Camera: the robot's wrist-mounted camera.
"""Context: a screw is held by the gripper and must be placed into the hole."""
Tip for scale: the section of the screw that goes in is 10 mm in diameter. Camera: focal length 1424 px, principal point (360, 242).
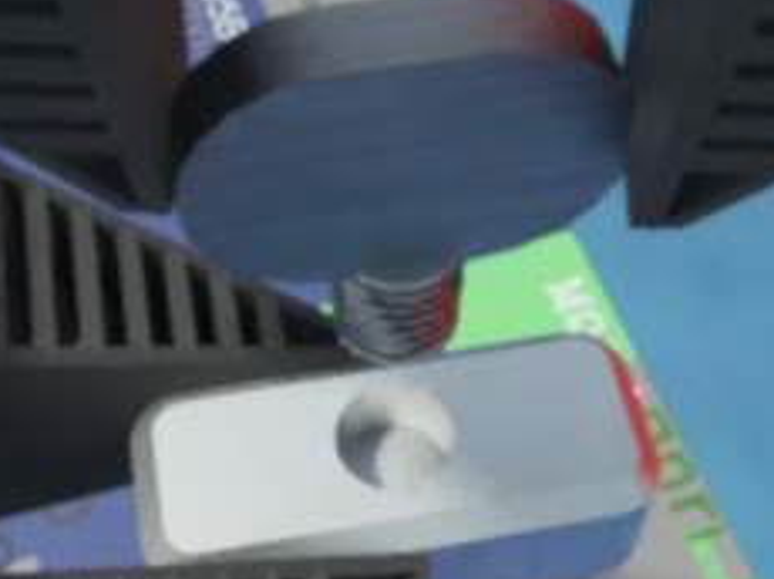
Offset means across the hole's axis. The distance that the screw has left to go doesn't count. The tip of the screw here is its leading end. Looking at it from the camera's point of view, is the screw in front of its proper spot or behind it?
front
